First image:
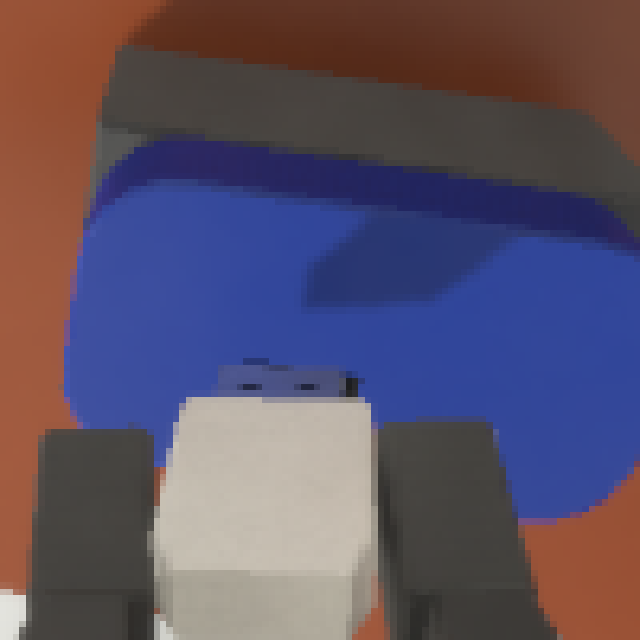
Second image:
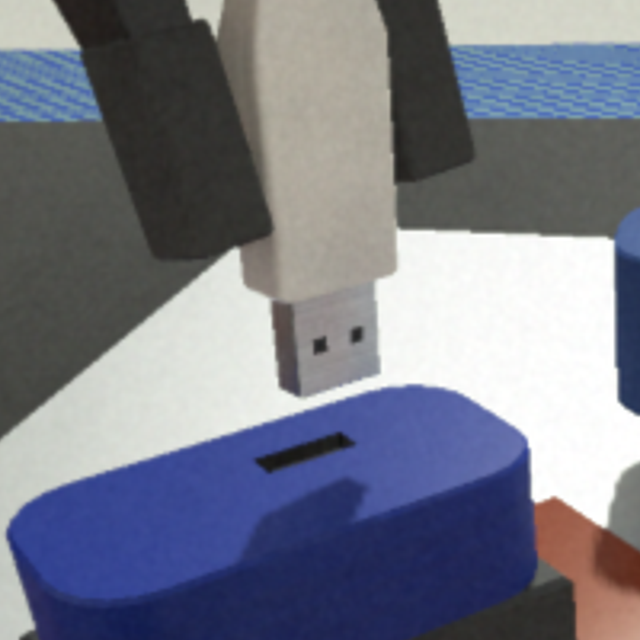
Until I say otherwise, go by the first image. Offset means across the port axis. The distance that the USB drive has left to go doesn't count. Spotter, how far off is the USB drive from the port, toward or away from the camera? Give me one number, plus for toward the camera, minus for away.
+4.6 mm
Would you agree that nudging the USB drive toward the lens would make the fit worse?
Yes
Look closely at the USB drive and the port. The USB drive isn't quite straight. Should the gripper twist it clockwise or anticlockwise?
clockwise
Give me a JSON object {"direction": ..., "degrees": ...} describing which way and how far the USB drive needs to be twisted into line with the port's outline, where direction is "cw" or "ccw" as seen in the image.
{"direction": "cw", "degrees": 10}
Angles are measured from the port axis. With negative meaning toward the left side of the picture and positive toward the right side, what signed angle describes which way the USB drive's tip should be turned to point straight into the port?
-4°
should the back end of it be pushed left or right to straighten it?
right
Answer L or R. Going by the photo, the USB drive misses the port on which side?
L
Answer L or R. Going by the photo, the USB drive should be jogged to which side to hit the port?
R
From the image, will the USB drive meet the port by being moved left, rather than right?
No
